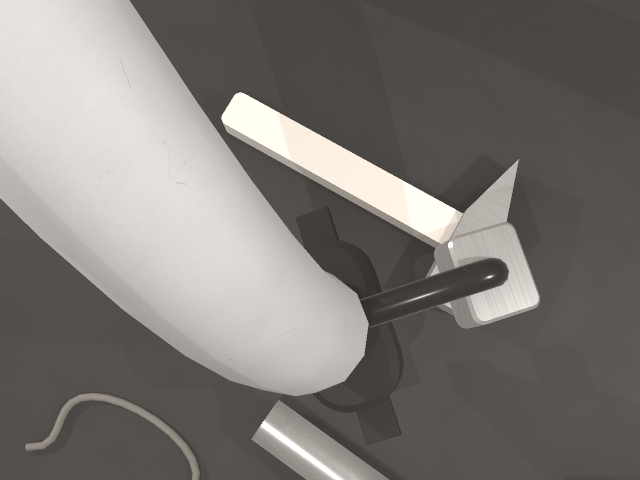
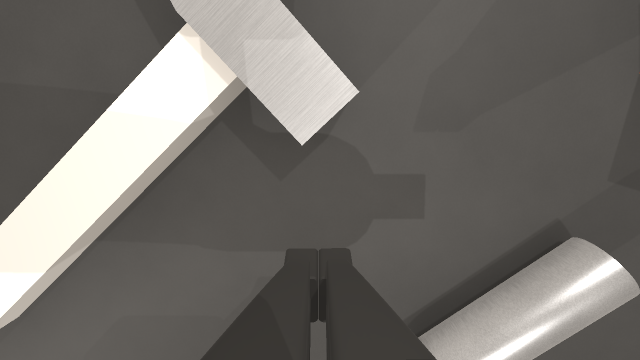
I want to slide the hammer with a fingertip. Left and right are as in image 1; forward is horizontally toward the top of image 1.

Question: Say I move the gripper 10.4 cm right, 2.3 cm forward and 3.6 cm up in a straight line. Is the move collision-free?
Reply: Yes.
